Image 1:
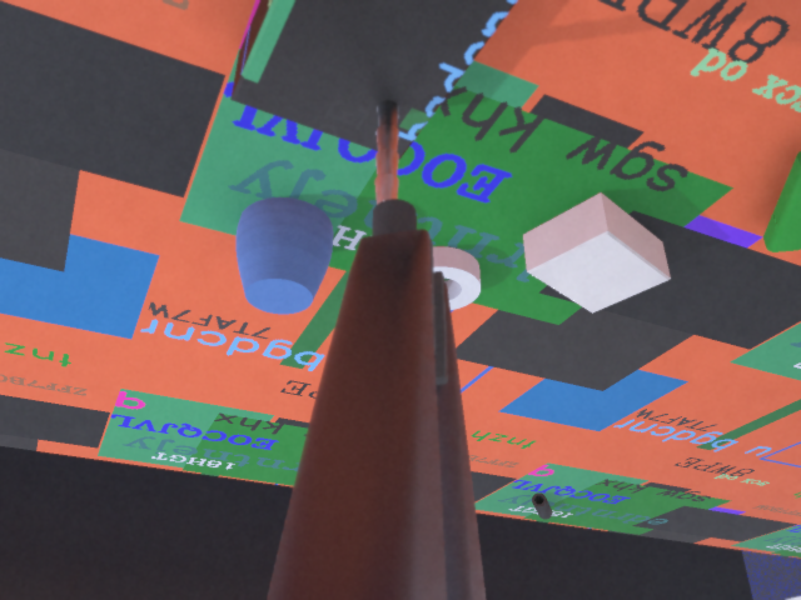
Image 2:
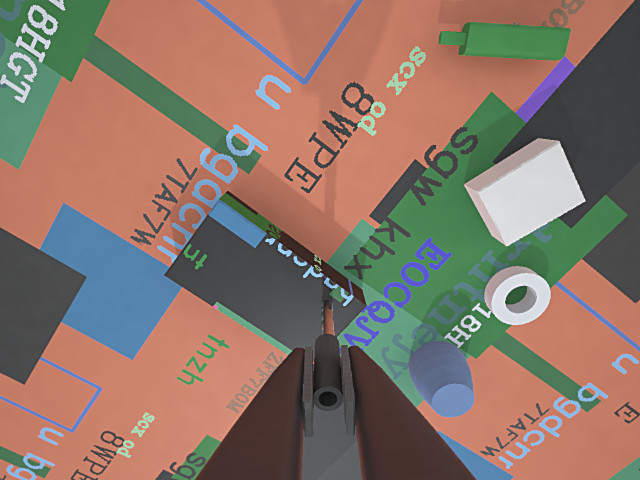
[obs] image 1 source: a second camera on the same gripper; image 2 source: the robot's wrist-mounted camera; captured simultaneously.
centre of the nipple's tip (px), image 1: (386, 206)
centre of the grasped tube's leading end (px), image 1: (394, 212)
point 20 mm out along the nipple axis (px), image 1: (385, 293)
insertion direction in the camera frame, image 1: [0.00, -0.84, 0.54]
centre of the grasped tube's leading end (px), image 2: (327, 343)
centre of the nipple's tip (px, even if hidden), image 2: (329, 344)
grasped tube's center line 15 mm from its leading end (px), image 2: (327, 373)
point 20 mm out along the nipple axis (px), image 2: (331, 385)
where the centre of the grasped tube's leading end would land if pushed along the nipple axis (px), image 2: (326, 339)
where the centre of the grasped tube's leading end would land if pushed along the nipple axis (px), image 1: (394, 203)
